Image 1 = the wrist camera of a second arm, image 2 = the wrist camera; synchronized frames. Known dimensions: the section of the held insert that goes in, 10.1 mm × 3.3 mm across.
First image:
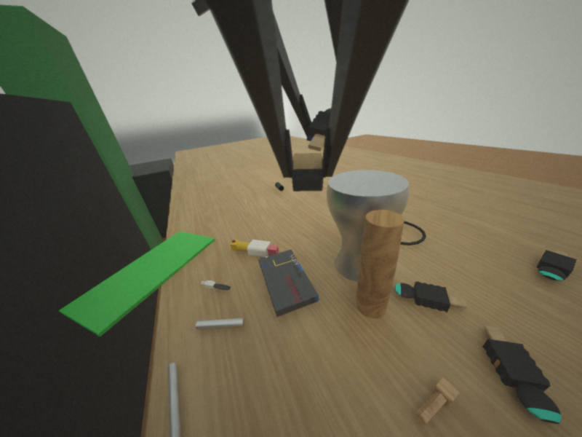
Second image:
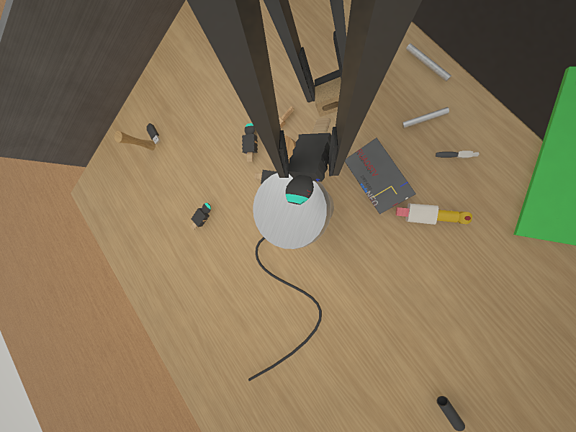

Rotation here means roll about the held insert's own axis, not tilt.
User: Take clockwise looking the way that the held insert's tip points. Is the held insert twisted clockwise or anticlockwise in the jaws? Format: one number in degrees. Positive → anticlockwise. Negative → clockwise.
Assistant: 24

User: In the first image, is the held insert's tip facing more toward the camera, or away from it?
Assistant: toward

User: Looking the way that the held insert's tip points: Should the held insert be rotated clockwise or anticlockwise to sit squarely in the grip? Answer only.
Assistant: clockwise

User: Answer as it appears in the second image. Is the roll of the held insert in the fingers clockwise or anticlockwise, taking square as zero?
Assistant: anticlockwise

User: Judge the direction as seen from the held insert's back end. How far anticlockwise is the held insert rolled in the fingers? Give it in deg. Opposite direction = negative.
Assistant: 24
